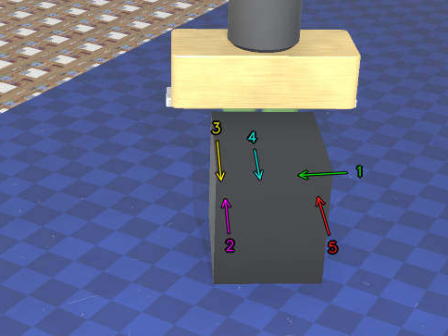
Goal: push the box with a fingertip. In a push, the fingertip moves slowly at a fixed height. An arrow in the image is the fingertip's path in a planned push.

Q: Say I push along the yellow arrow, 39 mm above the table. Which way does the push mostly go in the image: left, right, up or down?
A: down

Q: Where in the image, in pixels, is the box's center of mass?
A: [264, 195]

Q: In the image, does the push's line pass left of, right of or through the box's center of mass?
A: Left of it

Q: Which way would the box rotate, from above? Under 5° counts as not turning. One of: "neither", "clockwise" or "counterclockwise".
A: counterclockwise
